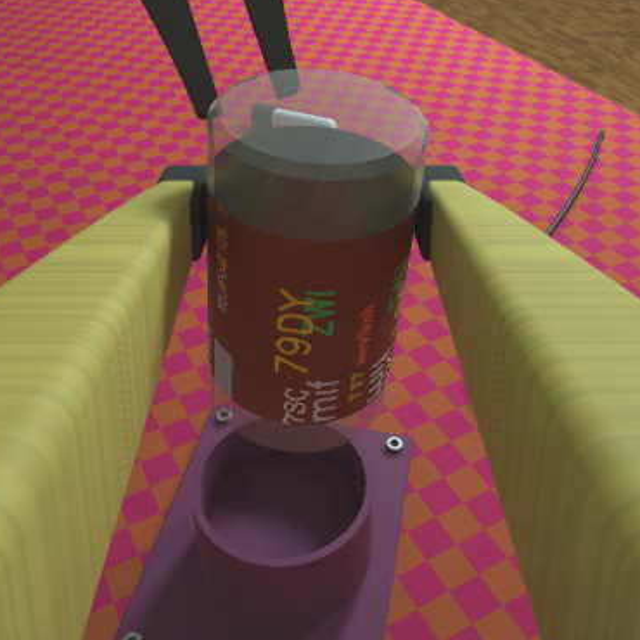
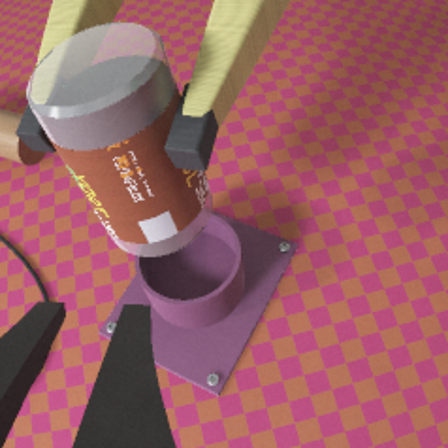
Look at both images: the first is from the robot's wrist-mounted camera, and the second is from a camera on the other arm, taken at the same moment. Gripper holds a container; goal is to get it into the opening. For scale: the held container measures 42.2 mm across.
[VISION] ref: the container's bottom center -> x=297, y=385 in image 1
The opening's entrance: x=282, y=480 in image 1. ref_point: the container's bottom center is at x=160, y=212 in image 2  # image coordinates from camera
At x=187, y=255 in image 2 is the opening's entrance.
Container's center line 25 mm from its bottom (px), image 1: x=303, y=306
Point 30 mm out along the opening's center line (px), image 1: x=278, y=400
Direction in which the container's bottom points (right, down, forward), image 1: [-0.07, 0.84, 0.55]
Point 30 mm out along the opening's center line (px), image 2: x=174, y=216
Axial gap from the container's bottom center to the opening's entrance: 33.6 mm
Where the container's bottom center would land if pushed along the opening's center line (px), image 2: x=176, y=255
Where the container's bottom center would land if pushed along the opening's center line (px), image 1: x=300, y=475

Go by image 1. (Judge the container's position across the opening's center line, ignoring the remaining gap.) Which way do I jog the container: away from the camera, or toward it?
toward

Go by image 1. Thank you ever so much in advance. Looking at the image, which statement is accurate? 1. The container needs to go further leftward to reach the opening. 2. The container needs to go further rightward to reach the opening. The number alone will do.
1

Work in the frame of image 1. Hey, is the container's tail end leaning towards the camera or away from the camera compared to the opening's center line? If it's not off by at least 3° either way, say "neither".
neither

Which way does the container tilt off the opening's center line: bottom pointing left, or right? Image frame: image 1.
Left
